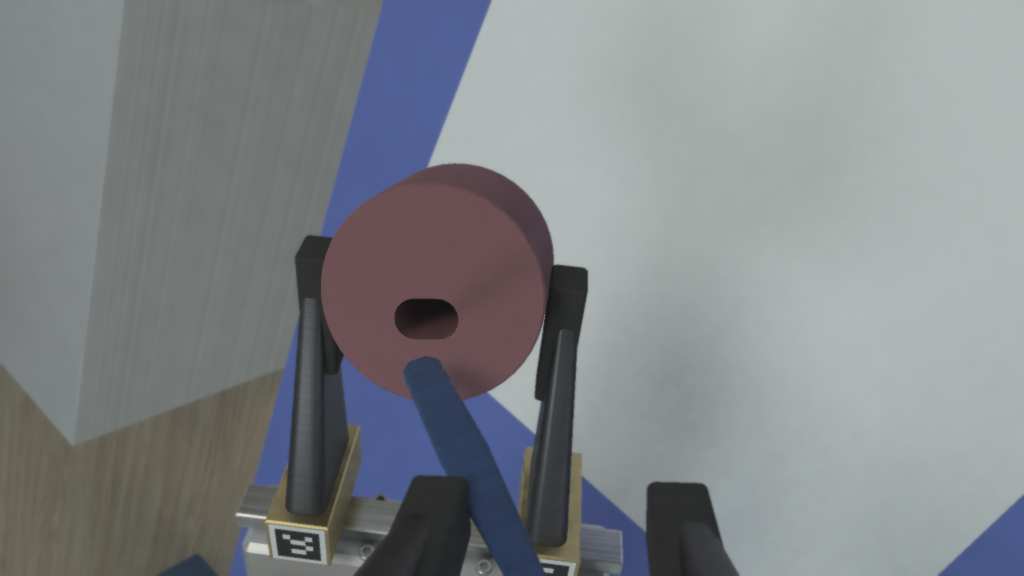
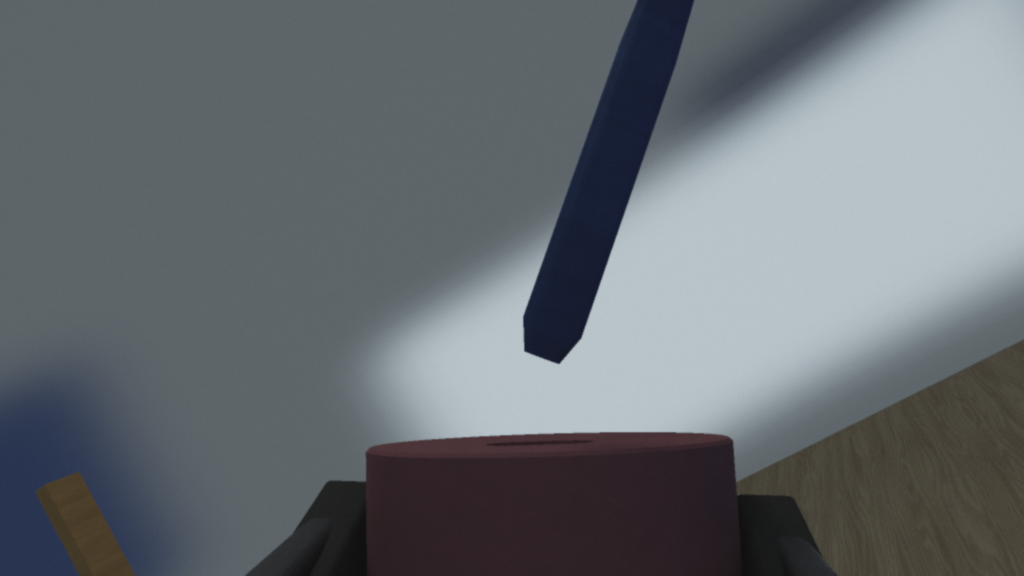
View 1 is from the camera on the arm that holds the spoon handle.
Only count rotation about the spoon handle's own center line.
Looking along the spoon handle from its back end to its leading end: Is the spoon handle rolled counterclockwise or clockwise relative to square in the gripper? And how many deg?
14° counterclockwise
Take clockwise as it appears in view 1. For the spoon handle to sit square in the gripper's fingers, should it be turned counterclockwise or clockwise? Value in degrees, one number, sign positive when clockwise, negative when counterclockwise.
14
